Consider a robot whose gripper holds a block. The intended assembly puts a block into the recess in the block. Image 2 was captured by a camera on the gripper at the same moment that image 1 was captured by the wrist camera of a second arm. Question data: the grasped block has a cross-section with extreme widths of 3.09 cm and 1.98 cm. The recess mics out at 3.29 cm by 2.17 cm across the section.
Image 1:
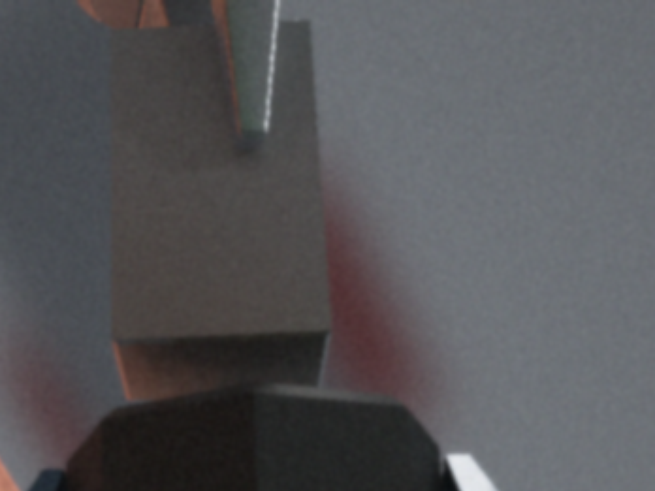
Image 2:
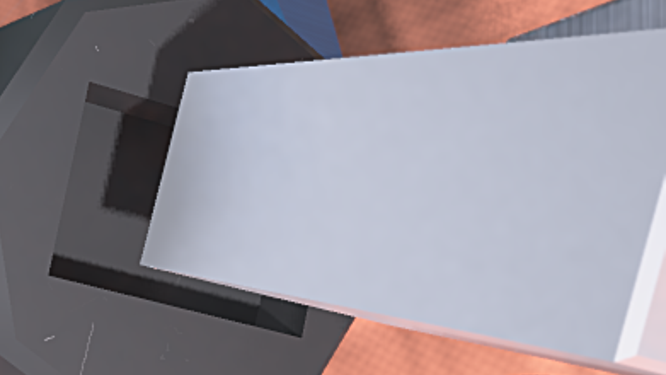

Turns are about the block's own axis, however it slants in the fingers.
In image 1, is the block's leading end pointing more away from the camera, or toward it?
toward
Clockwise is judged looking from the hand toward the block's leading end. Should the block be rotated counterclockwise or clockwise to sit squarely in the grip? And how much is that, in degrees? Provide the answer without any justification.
counterclockwise, 14 deg
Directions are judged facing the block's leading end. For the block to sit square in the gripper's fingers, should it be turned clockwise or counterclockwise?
clockwise
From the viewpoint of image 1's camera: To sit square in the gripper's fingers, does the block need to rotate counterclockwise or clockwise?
clockwise
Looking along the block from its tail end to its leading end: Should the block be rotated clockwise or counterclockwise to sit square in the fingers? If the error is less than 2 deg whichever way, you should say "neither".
counterclockwise
